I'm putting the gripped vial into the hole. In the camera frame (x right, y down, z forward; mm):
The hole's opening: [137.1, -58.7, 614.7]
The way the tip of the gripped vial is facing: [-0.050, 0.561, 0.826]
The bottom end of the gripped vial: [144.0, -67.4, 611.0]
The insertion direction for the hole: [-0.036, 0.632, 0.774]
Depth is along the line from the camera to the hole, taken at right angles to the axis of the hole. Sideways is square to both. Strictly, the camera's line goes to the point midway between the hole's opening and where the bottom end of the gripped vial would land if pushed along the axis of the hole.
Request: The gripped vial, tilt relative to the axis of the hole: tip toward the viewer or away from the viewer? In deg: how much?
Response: away, 4 degrees

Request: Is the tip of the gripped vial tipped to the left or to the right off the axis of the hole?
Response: left

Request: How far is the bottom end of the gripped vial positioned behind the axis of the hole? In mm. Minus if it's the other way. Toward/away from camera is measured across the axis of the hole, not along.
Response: +6.4

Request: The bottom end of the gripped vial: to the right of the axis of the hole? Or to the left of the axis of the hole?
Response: right
